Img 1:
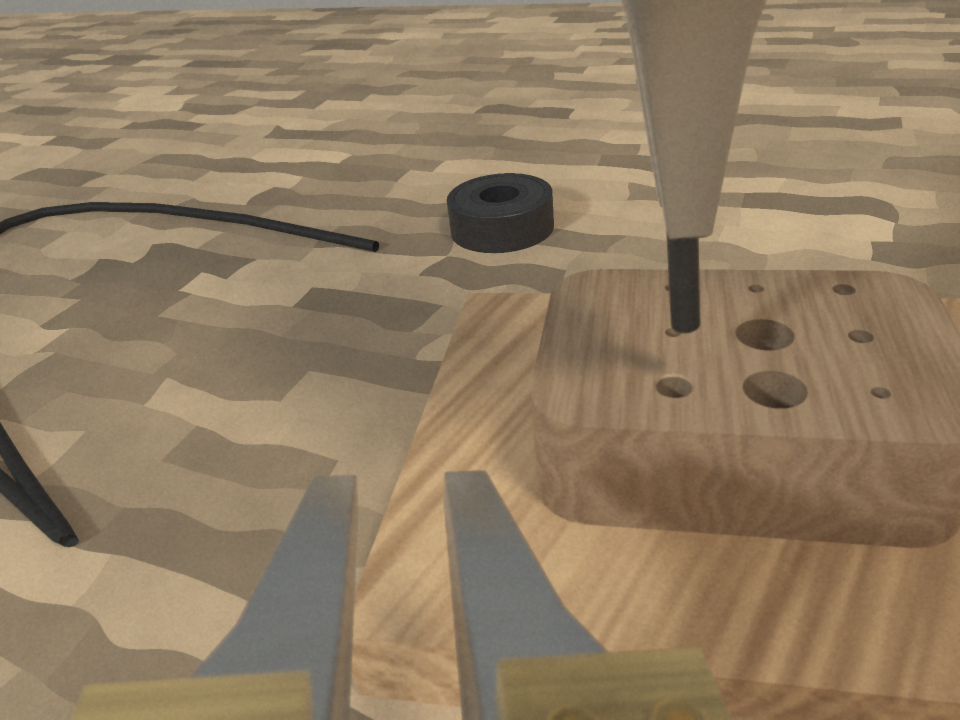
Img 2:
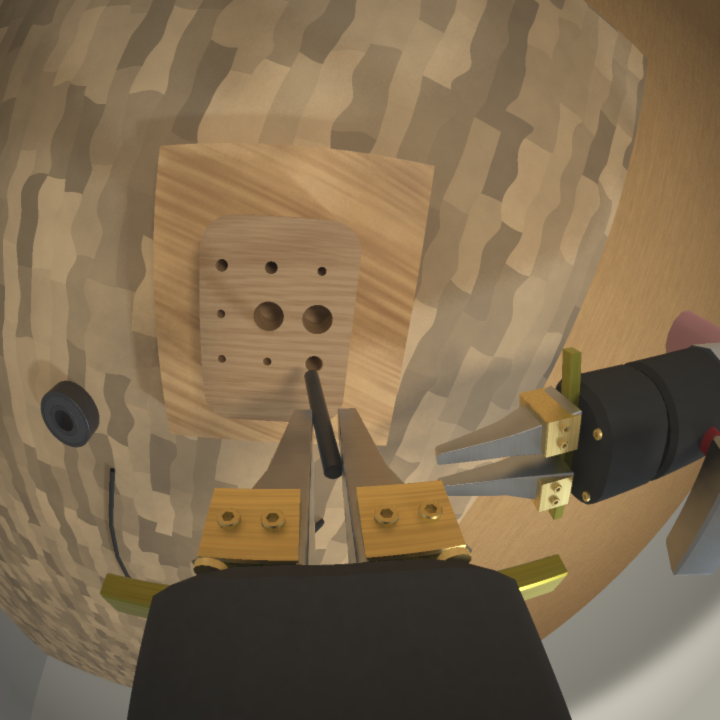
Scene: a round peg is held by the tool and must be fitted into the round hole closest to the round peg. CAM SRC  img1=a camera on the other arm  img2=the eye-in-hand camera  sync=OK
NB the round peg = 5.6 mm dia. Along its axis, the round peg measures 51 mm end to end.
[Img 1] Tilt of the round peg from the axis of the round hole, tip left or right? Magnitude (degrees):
4.3 degrees right
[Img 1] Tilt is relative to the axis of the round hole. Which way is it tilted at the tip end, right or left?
right
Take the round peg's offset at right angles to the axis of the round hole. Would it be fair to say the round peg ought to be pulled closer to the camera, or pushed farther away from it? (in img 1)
pulled
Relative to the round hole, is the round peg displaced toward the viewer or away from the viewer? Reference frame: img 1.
Away from the viewer
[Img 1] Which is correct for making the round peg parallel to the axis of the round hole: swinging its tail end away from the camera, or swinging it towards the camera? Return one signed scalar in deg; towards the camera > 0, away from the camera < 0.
-6.4
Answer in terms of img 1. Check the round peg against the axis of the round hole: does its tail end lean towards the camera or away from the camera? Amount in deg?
6.4 degrees towards
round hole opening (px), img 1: x=674, y=385
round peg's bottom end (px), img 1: x=685, y=326
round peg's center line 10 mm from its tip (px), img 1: x=684, y=285
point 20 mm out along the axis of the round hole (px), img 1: x=679, y=303
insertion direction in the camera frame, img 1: [0.10, 0.81, 0.58]
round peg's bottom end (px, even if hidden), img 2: x=311, y=375
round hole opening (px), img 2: x=313, y=364
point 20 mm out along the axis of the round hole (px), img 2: x=314, y=386
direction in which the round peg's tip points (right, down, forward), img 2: [-0.23, -0.48, 0.85]
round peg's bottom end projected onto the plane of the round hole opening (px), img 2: x=310, y=360
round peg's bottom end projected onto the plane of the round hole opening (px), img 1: x=681, y=382
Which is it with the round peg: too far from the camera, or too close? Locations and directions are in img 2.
Too close to the camera, 1.7 mm.
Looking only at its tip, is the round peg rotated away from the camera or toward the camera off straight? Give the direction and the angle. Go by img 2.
Toward the camera, 5.3°
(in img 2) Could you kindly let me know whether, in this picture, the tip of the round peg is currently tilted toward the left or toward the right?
The tip is tilted toward the left.
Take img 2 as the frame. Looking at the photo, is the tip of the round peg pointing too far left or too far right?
It's pointing too far left.
